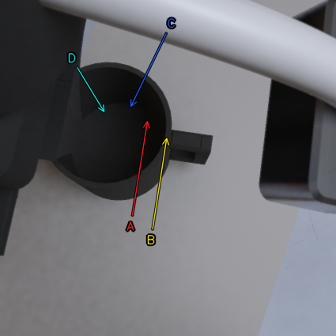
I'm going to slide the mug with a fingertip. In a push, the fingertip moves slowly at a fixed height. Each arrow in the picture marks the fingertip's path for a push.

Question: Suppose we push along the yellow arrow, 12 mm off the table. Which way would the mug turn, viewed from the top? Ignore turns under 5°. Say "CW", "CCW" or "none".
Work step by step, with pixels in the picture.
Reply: The push goes from [152, 229] to [166, 138].
In the picture, it goes mostly up.
The center of mass is at [122, 141]. Projected to the push's height, it's at [125, 147].
The push's line passes right of the center of mass.
Pushing up, right of the center of mass, turns it counterclockwise.
Answer: CCW
